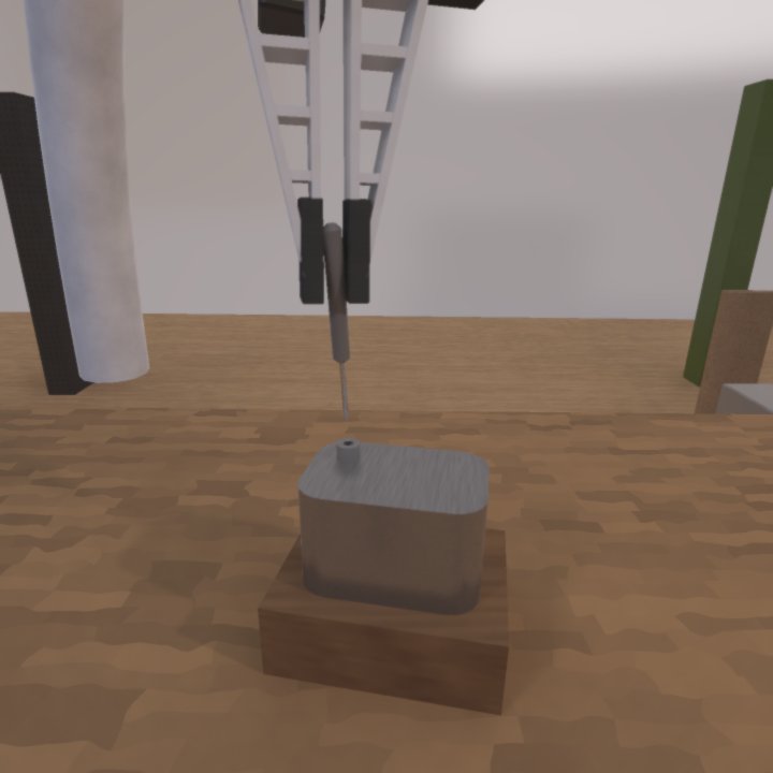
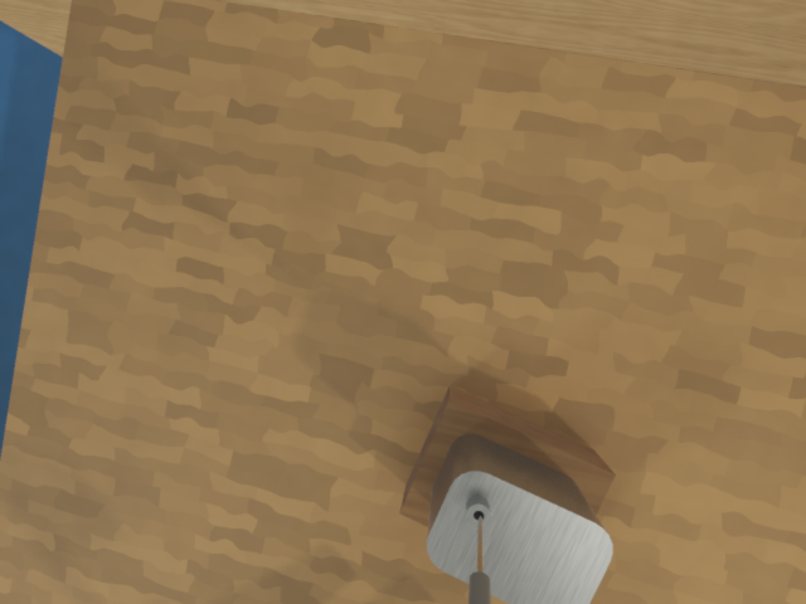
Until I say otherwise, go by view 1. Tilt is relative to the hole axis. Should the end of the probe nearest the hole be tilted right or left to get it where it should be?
left

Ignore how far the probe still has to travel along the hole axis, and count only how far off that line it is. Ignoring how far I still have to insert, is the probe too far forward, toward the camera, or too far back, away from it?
It's too far back.

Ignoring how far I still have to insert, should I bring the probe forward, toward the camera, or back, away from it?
I should bring it forward.

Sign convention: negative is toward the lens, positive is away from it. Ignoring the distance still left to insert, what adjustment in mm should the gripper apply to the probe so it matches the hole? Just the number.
-4.5

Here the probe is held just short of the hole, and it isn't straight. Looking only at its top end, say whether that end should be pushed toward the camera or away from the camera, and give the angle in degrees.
Away from the camera, 10°

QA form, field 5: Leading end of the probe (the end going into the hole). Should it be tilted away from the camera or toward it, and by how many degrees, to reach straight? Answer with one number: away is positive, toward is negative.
-10°
